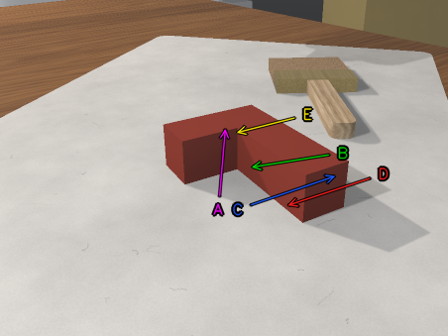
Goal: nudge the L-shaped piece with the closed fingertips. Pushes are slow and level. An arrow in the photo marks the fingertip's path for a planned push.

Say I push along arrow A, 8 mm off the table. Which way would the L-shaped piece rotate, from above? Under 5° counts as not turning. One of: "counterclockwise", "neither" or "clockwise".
clockwise

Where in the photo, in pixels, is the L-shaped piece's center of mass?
(252, 153)

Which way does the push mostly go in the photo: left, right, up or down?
up

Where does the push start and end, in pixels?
From (219, 196) to (225, 130)
